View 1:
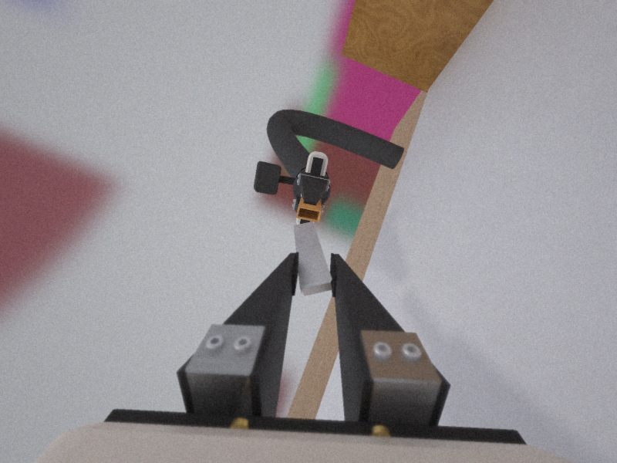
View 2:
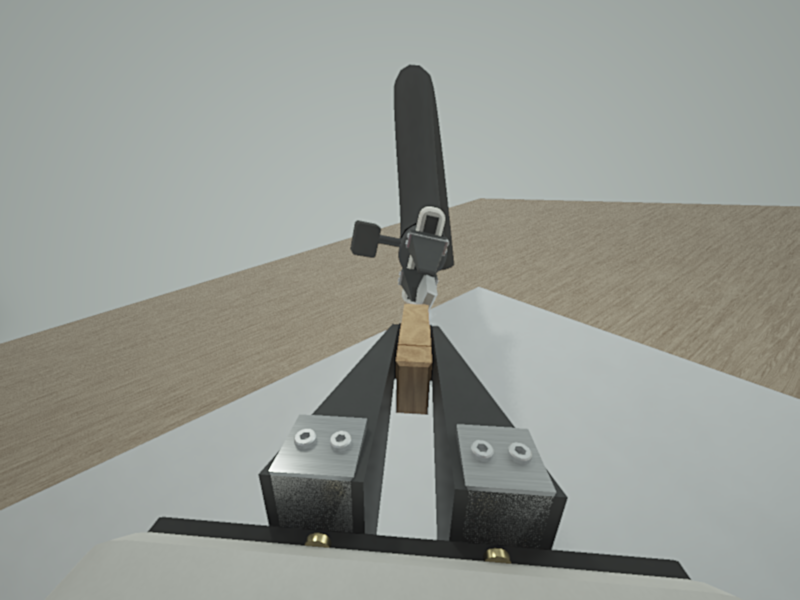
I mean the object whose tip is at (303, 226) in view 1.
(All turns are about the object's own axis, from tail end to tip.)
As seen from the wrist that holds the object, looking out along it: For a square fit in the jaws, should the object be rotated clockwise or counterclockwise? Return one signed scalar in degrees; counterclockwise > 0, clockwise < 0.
-12
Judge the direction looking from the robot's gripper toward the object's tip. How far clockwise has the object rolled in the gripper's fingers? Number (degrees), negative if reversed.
-12
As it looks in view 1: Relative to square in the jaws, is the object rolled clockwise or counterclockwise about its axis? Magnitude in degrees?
12 degrees counterclockwise
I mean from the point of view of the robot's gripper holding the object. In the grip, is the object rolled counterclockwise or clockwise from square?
counterclockwise
